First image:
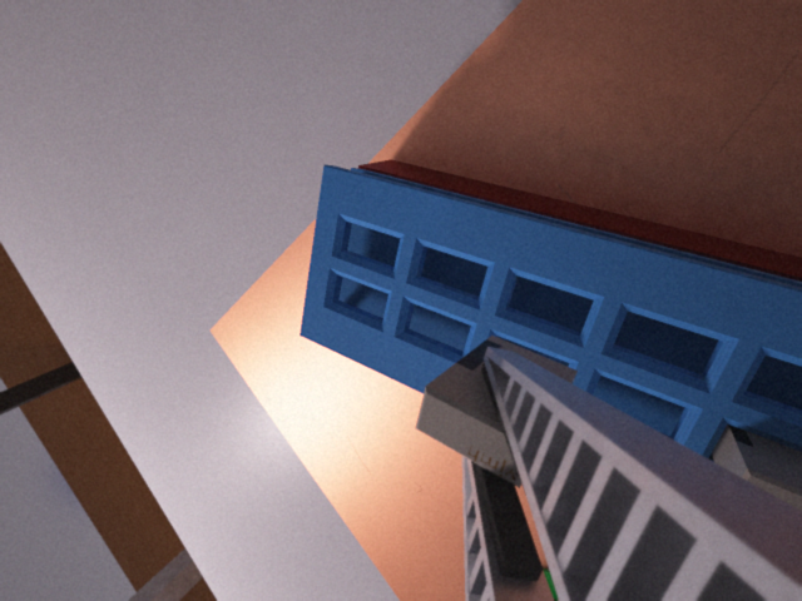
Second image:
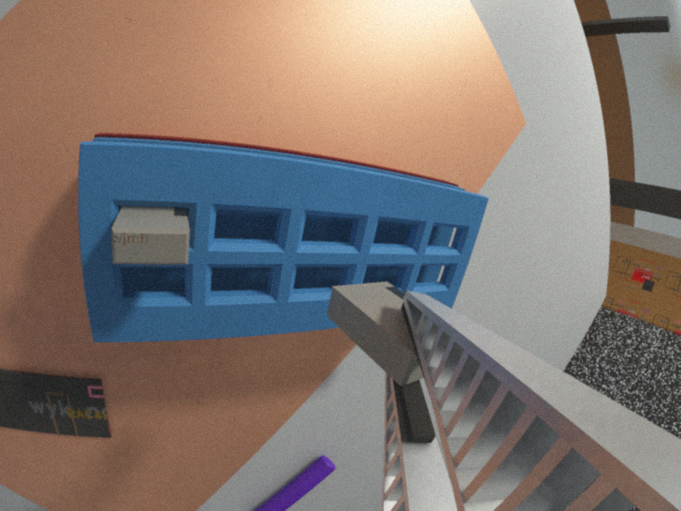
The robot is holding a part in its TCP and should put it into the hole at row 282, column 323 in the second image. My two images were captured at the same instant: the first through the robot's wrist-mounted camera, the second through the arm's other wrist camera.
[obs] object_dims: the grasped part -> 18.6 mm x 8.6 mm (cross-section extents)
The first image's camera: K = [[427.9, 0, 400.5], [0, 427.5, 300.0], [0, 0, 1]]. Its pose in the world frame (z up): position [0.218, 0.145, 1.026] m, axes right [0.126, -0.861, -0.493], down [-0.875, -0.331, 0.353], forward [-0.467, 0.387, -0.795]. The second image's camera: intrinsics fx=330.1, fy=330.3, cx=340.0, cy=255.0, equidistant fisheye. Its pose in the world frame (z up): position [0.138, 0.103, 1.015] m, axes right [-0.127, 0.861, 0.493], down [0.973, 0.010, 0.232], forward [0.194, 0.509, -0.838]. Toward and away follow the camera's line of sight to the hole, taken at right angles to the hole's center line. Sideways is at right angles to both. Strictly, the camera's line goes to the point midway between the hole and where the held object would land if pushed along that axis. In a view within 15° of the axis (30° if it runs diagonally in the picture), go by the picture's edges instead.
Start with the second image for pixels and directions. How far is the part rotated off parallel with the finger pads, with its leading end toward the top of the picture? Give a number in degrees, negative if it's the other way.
-2
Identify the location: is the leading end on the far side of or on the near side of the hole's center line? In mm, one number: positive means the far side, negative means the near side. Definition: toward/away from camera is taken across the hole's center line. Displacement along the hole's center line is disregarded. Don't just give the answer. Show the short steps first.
The second image: leading end at (356, 296), hole at (323, 282)
The first image: leading end at (527, 368), hole at (546, 306)
Let g be the gap along the axis, d the offset away from the second image's camera, and s the offset to the right in the second image
s ≈ 4.2 mm
In the second image it looks 9.1 mm out along the axis: 0.62 g + 0.78 d - 0.02 s = 9.1
In the first image it looks 5.1 mm across the axis (right is positive): -0.93 d - 0.37 s = 5.1
Solving: g = 23.8 mm, d = -7.2 mm
Answer: -7.2
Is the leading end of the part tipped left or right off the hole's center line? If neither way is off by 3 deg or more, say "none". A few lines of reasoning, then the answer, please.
Leading end at (356, 296)
20 mm back along its center line: (404, 334)
If it were straight, that would be at (399, 337)
The difference has a component of 5.9 px right
At about 4.28 px/mm, that's 5.9 / 4.28 = 1.4 mm
Its rear end leans asin(1.4 / 20) = 4° that way, so its leading end points left
Answer: Left
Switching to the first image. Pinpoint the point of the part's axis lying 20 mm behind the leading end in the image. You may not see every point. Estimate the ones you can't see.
(494, 406)
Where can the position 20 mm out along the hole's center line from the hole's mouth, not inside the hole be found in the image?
(530, 326)
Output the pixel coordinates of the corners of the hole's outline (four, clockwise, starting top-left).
(514, 276), (593, 301), (579, 338), (503, 311)
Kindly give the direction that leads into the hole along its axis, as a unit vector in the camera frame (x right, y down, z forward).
[0.47, -0.20, 0.86]
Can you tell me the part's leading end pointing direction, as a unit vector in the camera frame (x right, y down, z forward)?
[0.53, -0.21, 0.82]
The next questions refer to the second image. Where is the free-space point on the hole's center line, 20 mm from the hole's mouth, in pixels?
(352, 313)
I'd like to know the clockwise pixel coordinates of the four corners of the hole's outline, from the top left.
(298, 269), (351, 269), (345, 294), (294, 296)
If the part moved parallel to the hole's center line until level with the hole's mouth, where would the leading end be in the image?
(320, 261)
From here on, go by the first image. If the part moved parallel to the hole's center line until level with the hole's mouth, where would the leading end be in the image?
(546, 337)
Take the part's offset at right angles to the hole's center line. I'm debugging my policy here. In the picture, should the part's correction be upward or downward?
Upward
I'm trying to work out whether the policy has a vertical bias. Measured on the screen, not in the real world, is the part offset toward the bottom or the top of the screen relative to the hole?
Bottom
